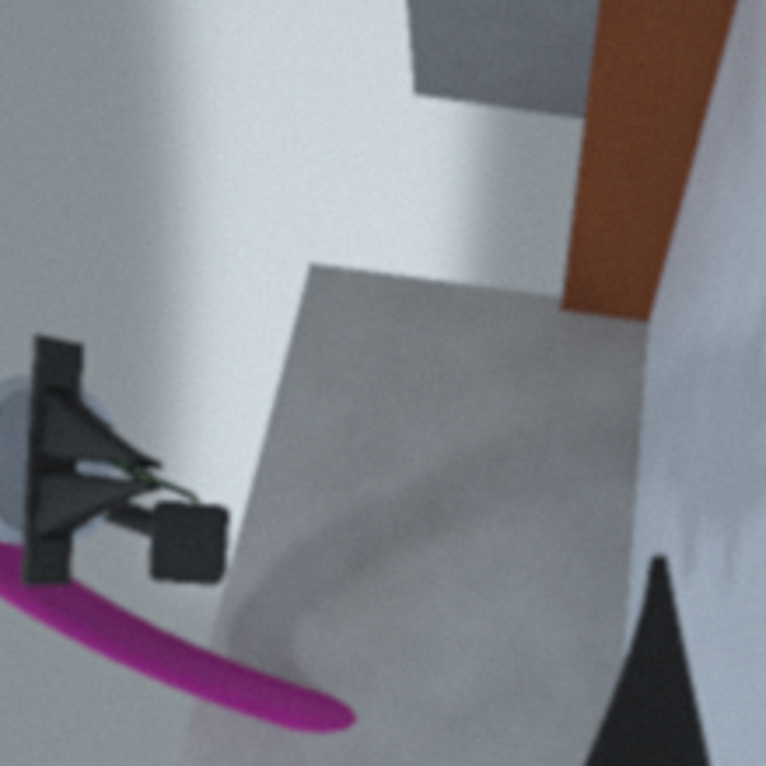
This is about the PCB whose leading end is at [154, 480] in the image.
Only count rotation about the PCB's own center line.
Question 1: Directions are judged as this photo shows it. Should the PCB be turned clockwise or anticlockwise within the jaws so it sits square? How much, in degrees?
anticlockwise, 18.8 degrees
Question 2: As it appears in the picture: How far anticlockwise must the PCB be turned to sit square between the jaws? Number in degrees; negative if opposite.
18.8
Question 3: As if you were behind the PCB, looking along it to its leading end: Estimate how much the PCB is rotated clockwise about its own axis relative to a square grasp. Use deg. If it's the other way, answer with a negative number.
-18.8
